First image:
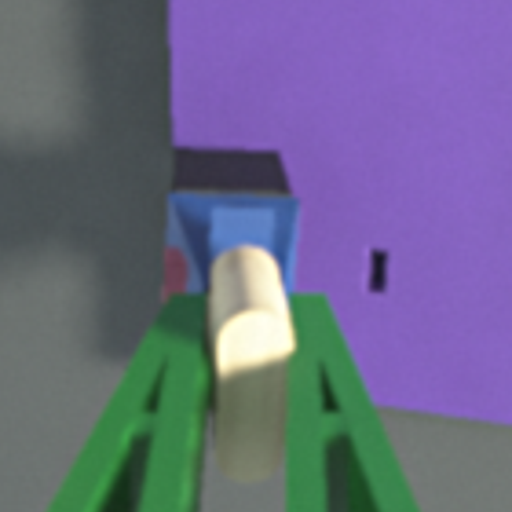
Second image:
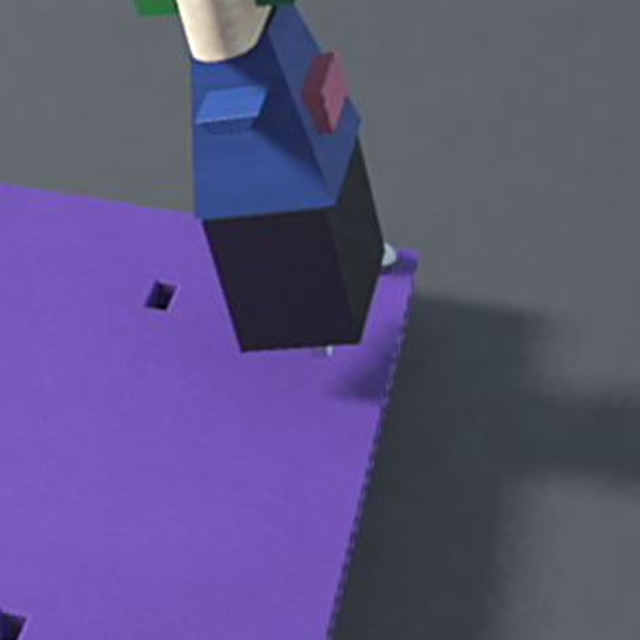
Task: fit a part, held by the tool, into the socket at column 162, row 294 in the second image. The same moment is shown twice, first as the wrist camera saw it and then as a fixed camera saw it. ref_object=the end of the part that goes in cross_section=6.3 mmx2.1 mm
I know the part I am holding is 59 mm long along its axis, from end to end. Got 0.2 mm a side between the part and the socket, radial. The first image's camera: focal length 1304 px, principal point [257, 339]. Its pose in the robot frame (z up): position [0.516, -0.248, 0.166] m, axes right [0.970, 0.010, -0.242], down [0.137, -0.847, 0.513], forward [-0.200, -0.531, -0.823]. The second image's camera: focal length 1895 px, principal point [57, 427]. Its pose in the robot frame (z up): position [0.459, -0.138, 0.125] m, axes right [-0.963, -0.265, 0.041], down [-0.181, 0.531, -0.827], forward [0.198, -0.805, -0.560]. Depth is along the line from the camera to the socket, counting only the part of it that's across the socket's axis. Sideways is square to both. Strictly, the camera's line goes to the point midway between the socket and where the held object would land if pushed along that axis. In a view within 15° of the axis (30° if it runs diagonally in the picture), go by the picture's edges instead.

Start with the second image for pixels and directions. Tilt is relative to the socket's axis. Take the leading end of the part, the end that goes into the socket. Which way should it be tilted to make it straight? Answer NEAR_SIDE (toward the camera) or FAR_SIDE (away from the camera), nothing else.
NEAR_SIDE
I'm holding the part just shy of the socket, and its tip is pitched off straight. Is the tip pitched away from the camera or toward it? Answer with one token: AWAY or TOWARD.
AWAY
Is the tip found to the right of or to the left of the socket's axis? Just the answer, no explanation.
Right
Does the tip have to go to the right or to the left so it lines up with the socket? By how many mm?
Left, 19.7 mm
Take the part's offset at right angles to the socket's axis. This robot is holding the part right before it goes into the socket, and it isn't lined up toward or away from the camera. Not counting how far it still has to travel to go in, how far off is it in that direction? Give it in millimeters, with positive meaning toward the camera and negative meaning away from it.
+12.7 mm
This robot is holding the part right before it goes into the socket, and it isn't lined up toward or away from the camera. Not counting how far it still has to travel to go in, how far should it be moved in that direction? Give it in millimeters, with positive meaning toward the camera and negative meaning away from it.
-12.7 mm
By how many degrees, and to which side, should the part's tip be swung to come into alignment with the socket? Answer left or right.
19 degrees, left
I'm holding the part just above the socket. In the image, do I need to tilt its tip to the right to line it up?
No
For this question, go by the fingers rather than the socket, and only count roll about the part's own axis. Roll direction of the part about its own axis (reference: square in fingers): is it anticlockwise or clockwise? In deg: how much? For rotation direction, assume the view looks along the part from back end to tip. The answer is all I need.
Clockwise, 4 degrees
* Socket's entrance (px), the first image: [376, 272]
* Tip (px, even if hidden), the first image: [221, 199]
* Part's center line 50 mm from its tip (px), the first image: [246, 360]
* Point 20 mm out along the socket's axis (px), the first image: [349, 347]
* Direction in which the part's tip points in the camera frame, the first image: [-0.08, -0.42, 0.90]
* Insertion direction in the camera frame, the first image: [0.24, -0.51, 0.82]
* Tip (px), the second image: [325, 341]
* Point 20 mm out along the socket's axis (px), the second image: [174, 145]
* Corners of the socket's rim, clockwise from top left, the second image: [158, 280], [178, 283], [166, 309], [145, 306]
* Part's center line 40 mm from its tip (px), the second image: [241, 31]
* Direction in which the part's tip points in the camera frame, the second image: [0.29, 0.77, 0.57]
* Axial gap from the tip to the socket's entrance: 3.4 mm
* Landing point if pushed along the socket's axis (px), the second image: [322, 366]
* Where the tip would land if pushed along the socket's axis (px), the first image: [227, 189]
